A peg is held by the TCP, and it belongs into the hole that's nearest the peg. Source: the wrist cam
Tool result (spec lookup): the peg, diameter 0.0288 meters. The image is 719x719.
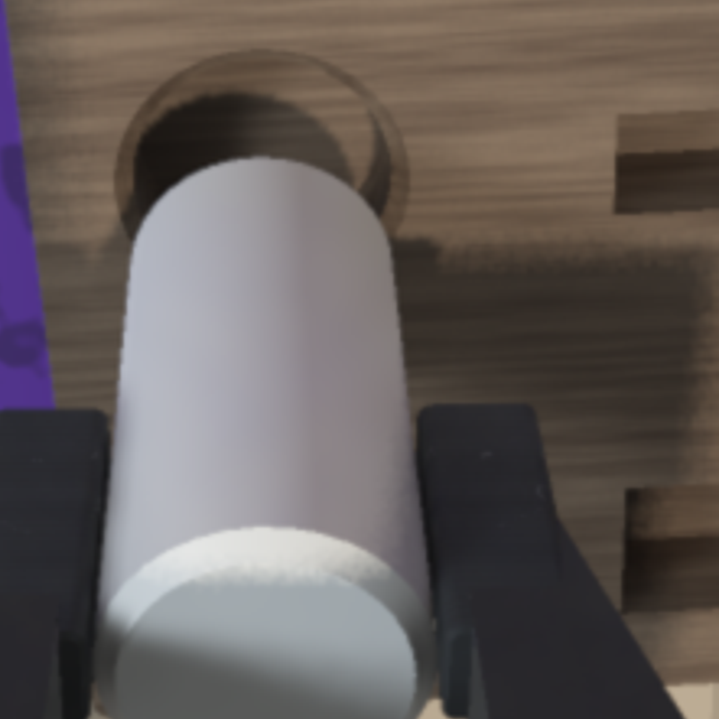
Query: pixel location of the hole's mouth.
[262, 185]
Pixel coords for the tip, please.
[261, 264]
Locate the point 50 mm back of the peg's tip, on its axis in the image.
[264, 545]
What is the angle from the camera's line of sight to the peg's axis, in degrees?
30 degrees
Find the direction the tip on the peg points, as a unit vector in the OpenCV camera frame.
[-0.03, -0.50, 0.86]
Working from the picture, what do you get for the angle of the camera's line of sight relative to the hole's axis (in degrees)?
27 degrees
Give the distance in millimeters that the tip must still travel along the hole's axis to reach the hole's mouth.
10.7 mm
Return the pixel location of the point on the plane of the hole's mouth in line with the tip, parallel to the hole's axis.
[260, 219]
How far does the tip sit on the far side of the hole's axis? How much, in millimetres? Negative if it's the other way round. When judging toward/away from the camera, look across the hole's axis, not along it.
+4.4
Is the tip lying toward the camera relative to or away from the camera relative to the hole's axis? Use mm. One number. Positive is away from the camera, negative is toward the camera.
+4.4
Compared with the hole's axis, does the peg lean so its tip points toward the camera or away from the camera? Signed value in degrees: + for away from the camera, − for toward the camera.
-1
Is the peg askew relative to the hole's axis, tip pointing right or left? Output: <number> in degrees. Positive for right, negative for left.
+1
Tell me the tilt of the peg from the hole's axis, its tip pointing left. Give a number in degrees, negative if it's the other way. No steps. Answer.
-1
